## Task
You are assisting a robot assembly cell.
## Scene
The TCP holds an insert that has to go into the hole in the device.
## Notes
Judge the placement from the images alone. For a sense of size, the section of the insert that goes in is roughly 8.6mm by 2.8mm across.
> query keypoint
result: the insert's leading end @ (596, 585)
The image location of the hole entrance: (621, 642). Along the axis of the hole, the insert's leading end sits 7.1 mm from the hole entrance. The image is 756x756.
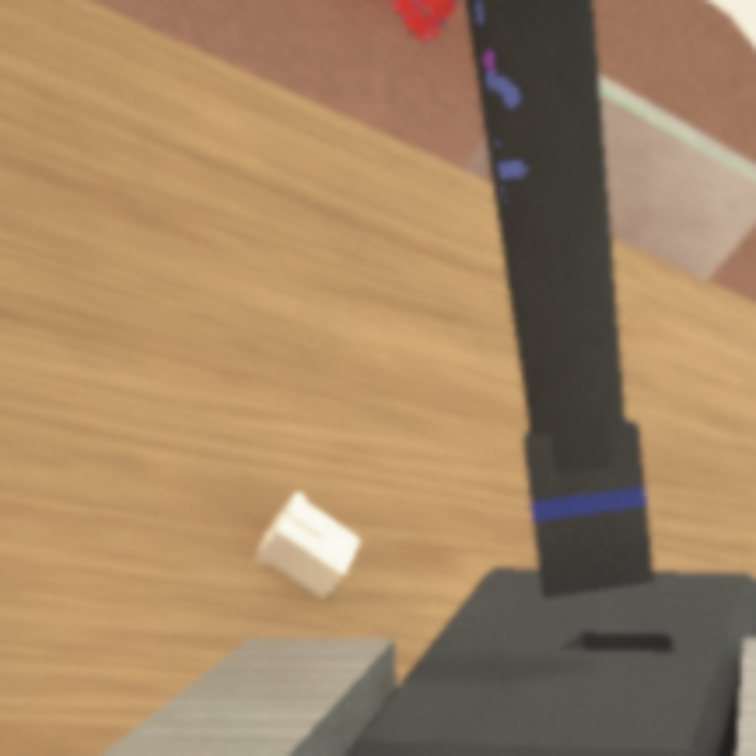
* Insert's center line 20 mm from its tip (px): (566, 321)
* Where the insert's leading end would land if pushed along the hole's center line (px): (601, 670)

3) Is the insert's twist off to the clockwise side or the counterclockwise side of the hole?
counterclockwise

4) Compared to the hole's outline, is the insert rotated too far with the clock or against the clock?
against

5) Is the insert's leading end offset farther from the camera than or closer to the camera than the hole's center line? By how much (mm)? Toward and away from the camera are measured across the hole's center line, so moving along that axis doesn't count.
5.5 mm closer

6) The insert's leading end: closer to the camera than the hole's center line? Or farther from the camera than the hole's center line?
Closer

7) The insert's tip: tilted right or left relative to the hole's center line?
Right

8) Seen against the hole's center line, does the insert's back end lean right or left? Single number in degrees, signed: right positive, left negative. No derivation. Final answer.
-3

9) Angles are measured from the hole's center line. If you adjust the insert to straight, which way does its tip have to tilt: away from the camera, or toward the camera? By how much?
Away from the camera, 2 degrees

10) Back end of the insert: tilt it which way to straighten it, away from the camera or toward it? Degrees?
Toward the camera, 2°

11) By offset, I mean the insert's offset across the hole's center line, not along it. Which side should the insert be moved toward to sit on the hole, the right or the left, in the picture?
right

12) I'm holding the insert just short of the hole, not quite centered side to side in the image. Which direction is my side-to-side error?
Leftward.
